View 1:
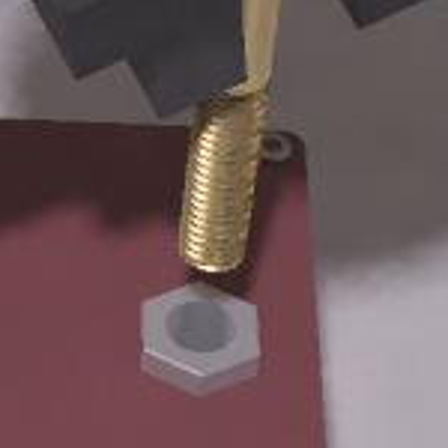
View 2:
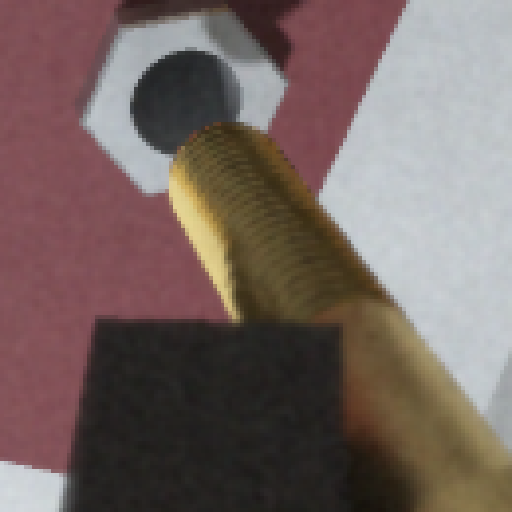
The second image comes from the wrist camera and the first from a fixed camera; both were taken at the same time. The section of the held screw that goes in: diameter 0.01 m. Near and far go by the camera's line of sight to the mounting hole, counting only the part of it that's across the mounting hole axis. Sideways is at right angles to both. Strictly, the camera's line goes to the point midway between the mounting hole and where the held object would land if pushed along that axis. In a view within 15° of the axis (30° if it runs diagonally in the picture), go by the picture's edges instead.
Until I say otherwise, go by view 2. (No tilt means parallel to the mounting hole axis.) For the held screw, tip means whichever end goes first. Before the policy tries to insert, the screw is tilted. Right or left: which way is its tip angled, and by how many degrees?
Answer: Left, 2.0 degrees
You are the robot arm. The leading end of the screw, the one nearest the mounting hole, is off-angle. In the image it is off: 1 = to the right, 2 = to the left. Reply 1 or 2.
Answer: 2
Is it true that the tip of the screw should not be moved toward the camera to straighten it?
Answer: No
